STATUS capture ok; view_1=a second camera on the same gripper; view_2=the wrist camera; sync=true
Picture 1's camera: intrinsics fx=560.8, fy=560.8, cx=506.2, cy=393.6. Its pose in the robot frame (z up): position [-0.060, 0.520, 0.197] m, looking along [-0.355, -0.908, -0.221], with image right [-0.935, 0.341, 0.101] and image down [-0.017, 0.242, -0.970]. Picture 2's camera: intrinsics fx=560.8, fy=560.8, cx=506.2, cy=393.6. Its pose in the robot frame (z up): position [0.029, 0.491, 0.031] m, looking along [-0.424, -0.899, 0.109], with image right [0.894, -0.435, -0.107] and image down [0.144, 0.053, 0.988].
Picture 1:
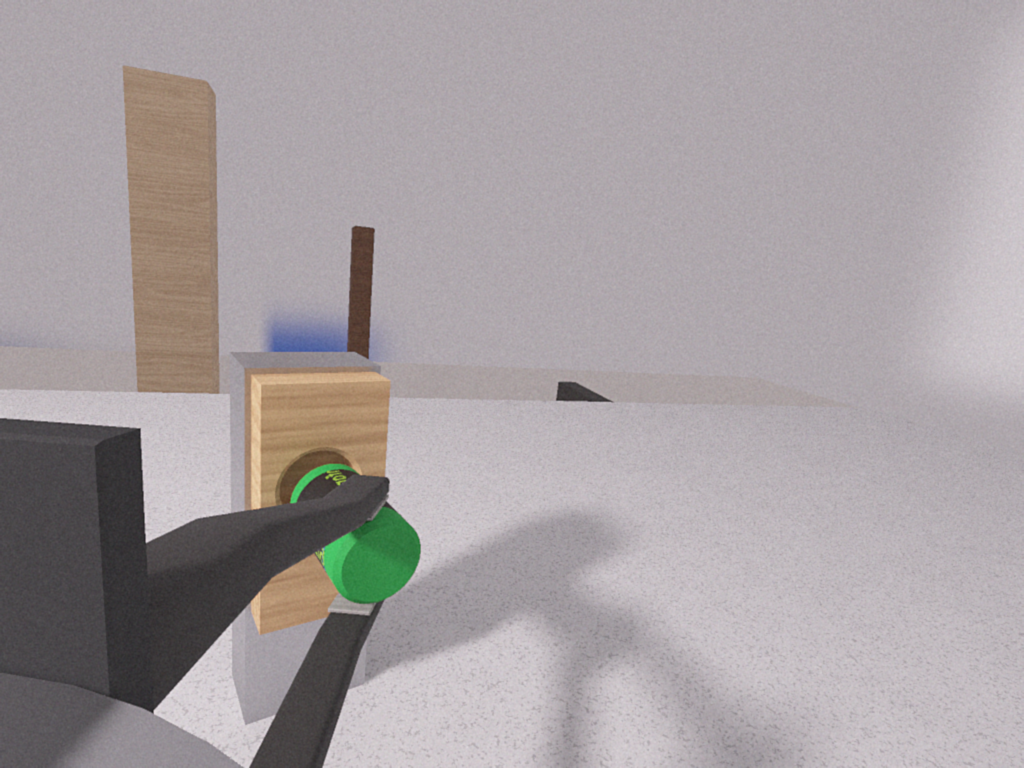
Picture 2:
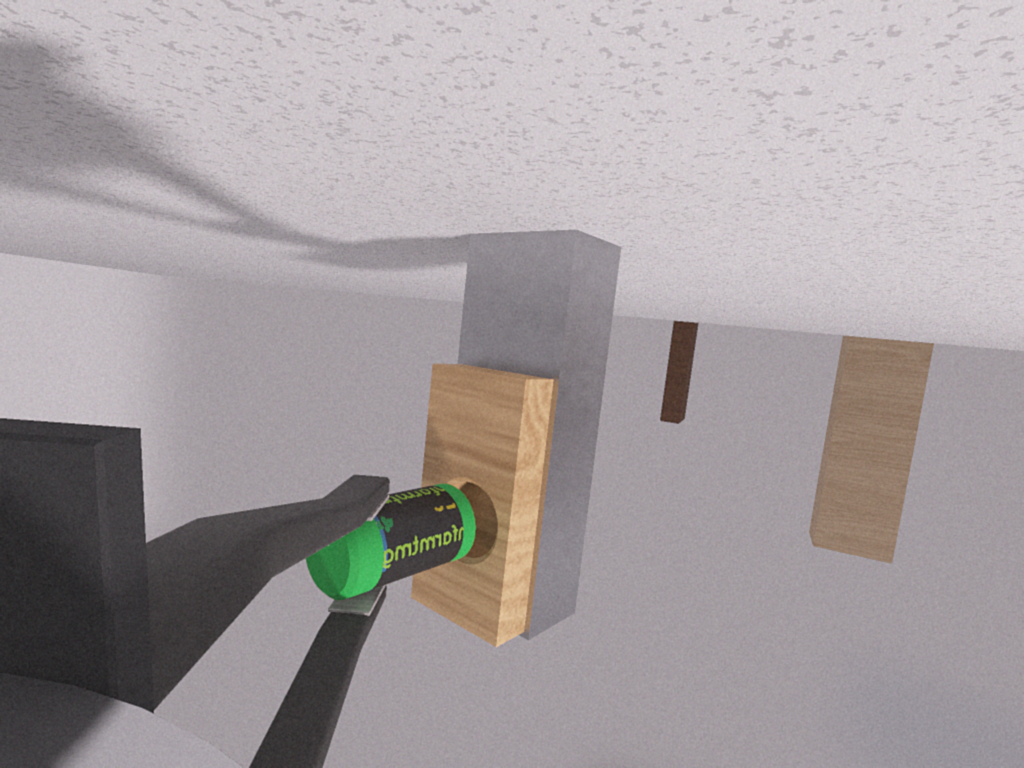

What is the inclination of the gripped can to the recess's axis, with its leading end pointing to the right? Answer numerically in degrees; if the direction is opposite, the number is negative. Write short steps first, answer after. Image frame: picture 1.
Leading end at (328, 497)
50 mm back along its center line: (376, 558)
If it were straight, that would be at (376, 559)
The difference has a component of 0.2 px to the right
At about 3.23 px/mm, that's 0.2 / 3.23 = 0.1 mm
Its rear end leans asin(0.1 / 50) = 0° that way
=> 0

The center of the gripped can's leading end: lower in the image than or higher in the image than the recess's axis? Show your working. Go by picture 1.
Leading end at (328, 497), recess at (320, 488)
Gap along the axis ≈ 6.8 mm
Pushed straight in, it lands at (322, 490)
Its miss has a component of 3.1 px toward the bottom of the picture
Scale that way ≈ 2.33 px/mm
Offset = 3.1 / 2.33 = 1.3 mm
=> Lower

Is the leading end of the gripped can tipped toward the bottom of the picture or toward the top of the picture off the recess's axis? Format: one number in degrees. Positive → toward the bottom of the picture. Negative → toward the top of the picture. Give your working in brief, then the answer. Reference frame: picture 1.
Leading end at (328, 497)
50 mm back along its center line: (376, 558)
If it were straight, that would be at (376, 559)
The difference has a component of 1.0 px toward the top of the picture
At about 2.81 px/mm, that's 1.0 / 2.81 = 0.4 mm
Its rear end leans asin(0.4 / 50) = 0° that way
=> 0

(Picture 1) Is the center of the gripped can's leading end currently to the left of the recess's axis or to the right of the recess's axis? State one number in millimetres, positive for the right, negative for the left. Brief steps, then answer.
Leading end at (328, 497), recess at (320, 488)
Gap along the axis ≈ 6.8 mm
Pushed straight in, it lands at (322, 490)
Its miss has a component of 1.9 px to the right
Scale that way ≈ 2.65 px/mm
Offset = 1.9 / 2.65 = 0.7 mm
=> 0.7
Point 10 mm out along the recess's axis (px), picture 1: (328, 498)
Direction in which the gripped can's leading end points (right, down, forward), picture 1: [-0.56, -0.23, 0.80]
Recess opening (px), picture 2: (465, 520)
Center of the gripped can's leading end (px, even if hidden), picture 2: (451, 520)
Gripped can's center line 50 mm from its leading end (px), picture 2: (336, 551)
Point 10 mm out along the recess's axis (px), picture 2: (446, 525)
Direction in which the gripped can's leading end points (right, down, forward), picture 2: [0.64, -0.02, 0.77]
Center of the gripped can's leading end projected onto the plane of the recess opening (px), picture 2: (463, 516)

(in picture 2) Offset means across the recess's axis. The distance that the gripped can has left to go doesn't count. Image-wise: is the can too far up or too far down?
Too far up

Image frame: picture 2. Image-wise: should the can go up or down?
Down
